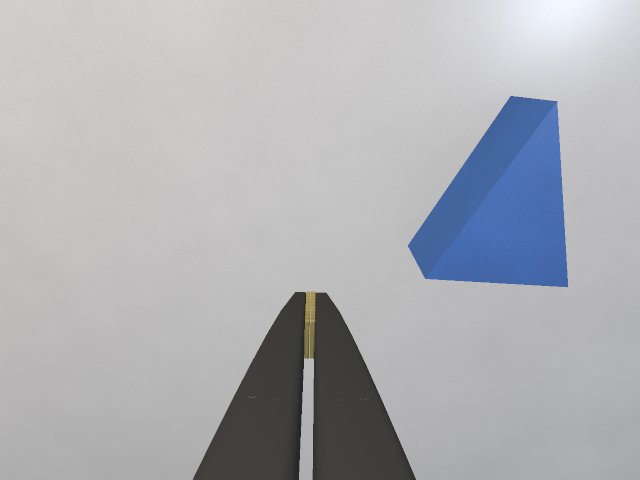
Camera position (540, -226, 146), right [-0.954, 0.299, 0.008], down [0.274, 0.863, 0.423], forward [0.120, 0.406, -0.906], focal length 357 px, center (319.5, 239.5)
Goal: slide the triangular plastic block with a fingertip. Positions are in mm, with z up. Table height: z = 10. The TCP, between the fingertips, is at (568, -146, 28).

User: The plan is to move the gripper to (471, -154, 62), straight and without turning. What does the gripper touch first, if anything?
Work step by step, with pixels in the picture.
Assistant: Path of the gripper's tip: (310, 309) to (636, 268)
Height above the table: 18 mm to 52 mm
Nothing is in the way.
Answer: Nothing

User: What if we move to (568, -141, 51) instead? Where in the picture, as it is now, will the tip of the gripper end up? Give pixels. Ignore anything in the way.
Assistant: (313, 359)

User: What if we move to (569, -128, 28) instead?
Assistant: (321, 341)

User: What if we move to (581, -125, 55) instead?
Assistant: (293, 406)
